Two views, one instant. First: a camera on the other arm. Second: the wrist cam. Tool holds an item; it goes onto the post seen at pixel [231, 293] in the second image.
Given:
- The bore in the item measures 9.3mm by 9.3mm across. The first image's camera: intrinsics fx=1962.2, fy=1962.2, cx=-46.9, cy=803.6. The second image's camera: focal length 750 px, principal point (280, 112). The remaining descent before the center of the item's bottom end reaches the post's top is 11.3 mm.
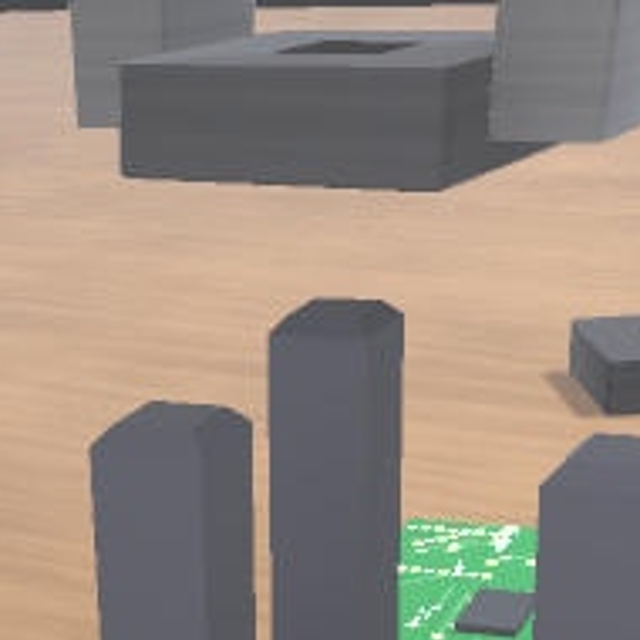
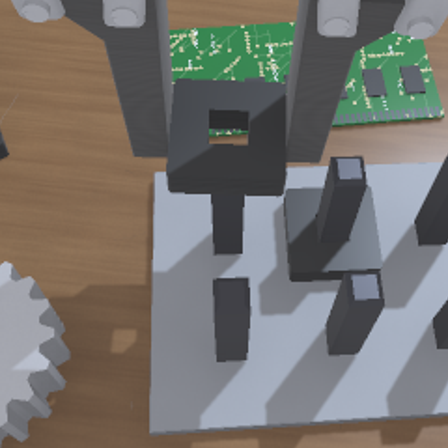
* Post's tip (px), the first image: (170, 414)
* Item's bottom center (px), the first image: (345, 160)
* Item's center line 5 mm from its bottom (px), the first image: (348, 93)
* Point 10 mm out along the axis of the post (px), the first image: (164, 269)
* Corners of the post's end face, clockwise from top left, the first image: (114, 423), (151, 400), (225, 405), (190, 429)
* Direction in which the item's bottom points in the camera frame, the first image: [0.05, 0.90, 0.43]
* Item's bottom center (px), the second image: (228, 146)
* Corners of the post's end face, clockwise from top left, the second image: (218, 282), (243, 280), (244, 305), (219, 306)
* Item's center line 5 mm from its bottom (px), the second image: (228, 134)
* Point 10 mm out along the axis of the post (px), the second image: (231, 278)
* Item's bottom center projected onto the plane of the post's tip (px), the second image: (228, 168)
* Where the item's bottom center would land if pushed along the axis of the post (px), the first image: (345, 303)

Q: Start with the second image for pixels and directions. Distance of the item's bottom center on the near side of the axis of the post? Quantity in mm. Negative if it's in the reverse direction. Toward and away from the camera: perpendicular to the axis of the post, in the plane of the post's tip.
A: -32.6

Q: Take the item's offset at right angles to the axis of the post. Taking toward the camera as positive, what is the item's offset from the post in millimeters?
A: -32.6 mm

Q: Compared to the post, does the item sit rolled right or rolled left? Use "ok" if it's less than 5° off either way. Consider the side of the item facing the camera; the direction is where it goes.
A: ok

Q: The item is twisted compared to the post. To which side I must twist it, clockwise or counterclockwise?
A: Counterclockwise

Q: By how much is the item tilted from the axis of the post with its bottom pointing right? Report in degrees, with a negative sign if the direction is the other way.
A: -1.0

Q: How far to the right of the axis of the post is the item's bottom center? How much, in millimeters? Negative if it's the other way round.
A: -0.9

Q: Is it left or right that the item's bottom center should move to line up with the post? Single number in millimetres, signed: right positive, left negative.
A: 0.9

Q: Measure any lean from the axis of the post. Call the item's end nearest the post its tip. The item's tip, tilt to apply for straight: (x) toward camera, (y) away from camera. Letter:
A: y

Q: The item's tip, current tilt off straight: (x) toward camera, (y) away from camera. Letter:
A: x
